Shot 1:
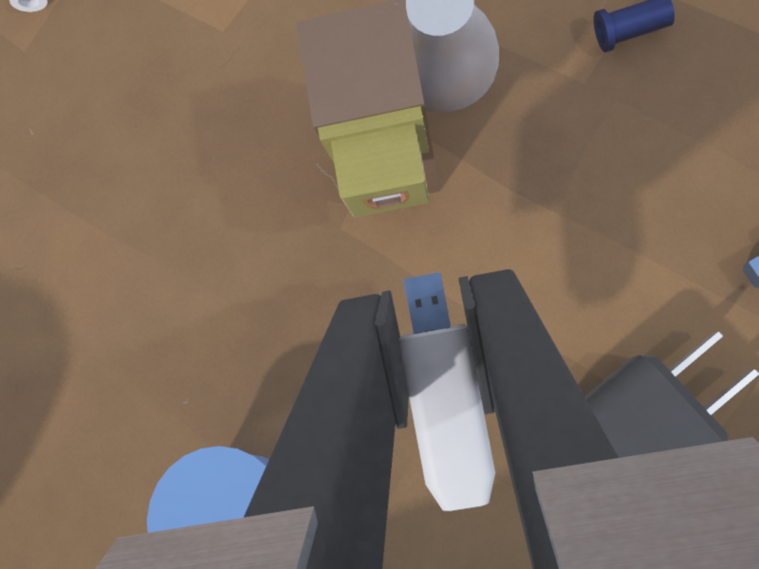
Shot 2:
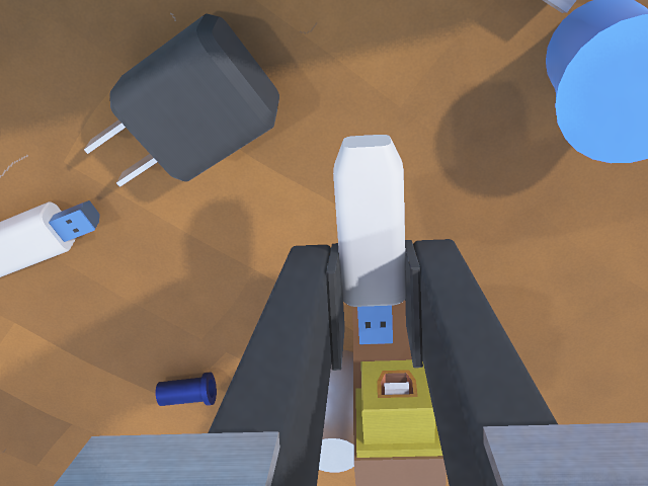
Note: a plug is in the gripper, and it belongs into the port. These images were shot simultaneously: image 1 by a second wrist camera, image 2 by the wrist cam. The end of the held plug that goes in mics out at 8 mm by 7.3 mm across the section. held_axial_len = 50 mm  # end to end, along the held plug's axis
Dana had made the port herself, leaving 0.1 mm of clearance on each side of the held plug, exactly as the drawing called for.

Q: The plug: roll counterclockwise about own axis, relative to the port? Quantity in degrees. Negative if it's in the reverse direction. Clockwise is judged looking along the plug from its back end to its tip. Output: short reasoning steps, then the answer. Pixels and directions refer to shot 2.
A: Across its tip, its midline runs from [359, 336] to [392, 335]
Matched to the port, that would run from [359, 336] to [392, 335]
So it's rolled about 0°
=> 0
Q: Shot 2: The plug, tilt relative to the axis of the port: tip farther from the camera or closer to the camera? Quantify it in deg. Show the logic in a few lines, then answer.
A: Tip at [375, 335]
30 mm back along its center line: [370, 225]
If it were straight, that would be at [371, 235]
The difference has a component of 11.2 px farther from the camera
At about 2.52 px/mm, that's 11.2 / 2.52 = 4.4 mm
Its back end leans asin(4.4 / 30) = 8° that way, so its tip points closer to the camera
=> 8° closer
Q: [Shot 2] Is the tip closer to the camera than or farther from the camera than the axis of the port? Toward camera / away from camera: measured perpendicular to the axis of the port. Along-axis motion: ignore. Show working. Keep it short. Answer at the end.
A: Shot 2: tip at [375, 335], port at [396, 383]
Shot 1: tip at [422, 275], port at [387, 200]
Let g be the gap along the axis, d the offset away from shot 2's camera, and s the offset to the right in shot 2
s ≈ -4.8 mm
In shot 2 it looks 11.5 mm out along the axis: 0.68 g + 0.73 d + 0.01 s = 11.5
In shot 1 it looks 17.3 mm out along the axis: 0.96 g + 0.28 d + 0.01 s = 17.3
Solving: g = 18.5 mm, d = -1.4 mm
=> Closer
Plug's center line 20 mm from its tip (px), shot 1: [439, 366]
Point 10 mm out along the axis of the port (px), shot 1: [394, 243]
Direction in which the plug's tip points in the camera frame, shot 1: [-0.18, -0.98, 0.03]
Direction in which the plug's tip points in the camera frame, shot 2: [0.07, 0.89, 0.45]
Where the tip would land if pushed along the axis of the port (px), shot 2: [378, 388]
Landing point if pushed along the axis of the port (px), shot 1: [407, 194]
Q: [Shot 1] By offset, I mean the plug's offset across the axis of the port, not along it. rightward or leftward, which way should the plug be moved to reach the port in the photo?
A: leftward
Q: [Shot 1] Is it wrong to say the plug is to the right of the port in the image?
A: No
